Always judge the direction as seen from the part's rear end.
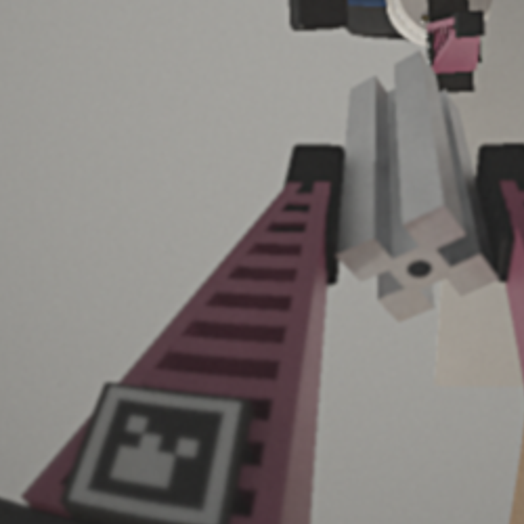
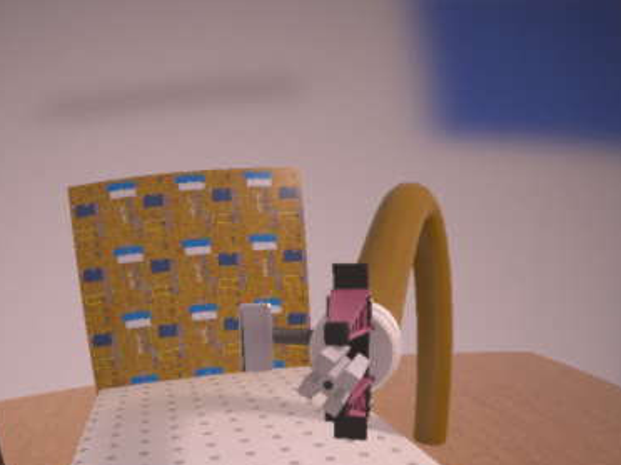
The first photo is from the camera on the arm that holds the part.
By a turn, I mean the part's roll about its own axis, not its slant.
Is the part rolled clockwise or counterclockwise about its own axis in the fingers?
counterclockwise
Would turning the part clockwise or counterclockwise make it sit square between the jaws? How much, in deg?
clockwise, 32°
